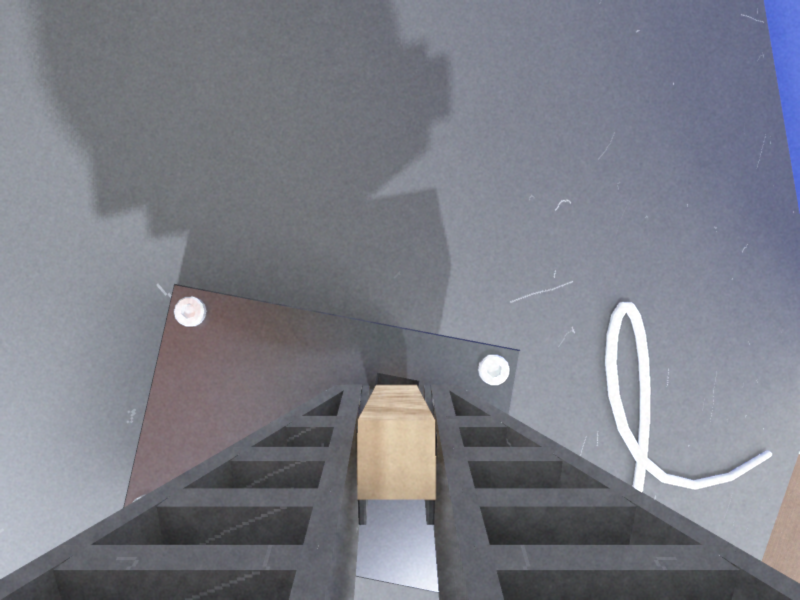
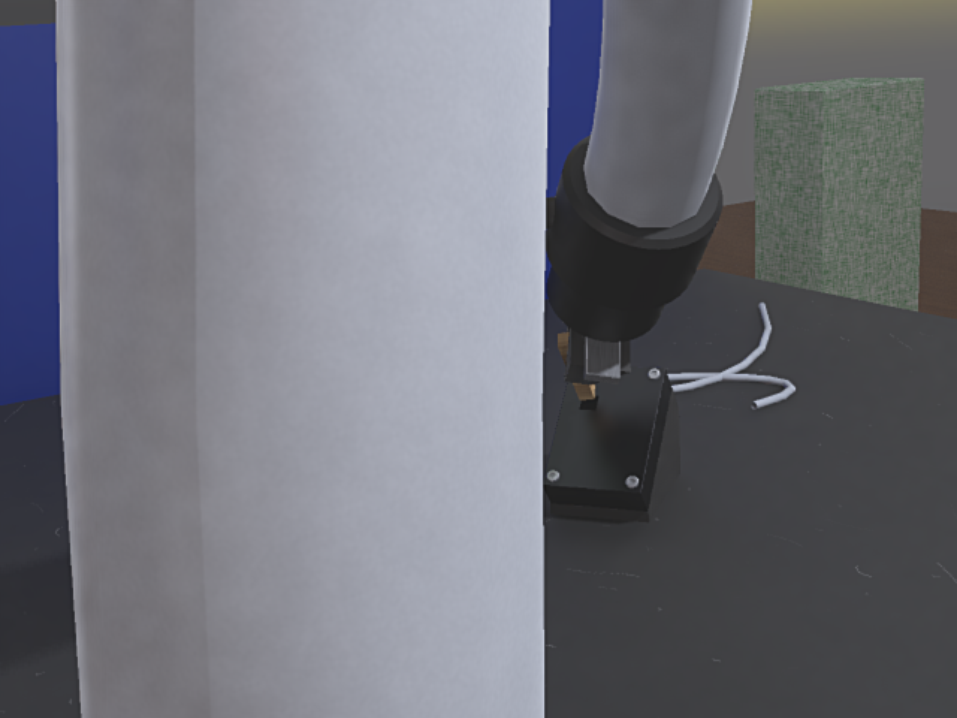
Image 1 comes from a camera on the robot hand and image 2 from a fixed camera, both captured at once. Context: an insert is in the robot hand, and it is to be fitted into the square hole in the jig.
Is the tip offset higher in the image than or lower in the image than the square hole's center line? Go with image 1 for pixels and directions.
lower

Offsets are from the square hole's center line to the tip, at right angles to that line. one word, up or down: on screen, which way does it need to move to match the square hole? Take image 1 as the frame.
up

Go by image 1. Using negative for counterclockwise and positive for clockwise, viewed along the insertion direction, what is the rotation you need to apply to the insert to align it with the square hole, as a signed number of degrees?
+11°

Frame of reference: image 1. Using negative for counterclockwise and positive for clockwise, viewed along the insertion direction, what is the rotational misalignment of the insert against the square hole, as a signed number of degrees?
-11°
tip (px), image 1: (396, 406)
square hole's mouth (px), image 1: (394, 398)
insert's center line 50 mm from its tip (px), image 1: (396, 456)
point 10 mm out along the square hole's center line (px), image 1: (394, 402)
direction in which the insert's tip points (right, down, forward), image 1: [0.00, 0.08, 1.00]
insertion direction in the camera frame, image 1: [0.00, 0.08, 1.00]
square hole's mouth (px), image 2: (589, 402)
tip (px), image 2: (587, 393)
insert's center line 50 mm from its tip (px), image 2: (566, 341)
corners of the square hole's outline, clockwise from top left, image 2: (582, 395), (599, 396), (595, 410), (579, 409)
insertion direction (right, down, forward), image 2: [0.29, 0.57, 0.77]
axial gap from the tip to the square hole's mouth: 8.8 mm
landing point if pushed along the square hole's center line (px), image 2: (590, 401)
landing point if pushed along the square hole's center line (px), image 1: (396, 401)
